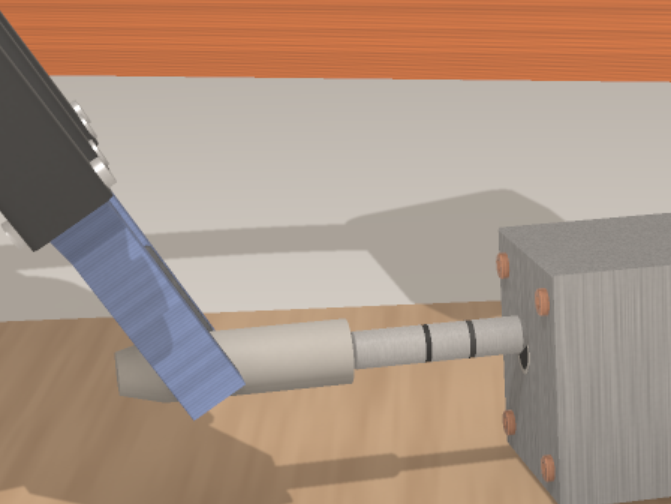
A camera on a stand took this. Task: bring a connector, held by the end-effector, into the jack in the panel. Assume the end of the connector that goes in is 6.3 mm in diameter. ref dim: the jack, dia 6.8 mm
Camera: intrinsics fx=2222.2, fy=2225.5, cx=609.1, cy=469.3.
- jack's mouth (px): [523, 349]
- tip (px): [523, 333]
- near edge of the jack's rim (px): [527, 349]
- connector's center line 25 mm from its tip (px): [378, 348]
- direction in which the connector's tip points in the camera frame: [0.96, -0.11, 0.26]
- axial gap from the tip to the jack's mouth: 0.2 mm
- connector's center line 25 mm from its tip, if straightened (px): [378, 348]
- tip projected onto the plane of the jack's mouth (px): [524, 333]

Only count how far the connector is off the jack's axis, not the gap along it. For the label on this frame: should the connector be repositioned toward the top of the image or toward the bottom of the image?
Bottom

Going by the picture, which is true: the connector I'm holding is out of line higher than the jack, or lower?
higher

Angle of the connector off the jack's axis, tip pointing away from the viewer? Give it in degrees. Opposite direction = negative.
0

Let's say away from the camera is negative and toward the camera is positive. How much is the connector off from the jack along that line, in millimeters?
+2.5 mm

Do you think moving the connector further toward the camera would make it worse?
Yes
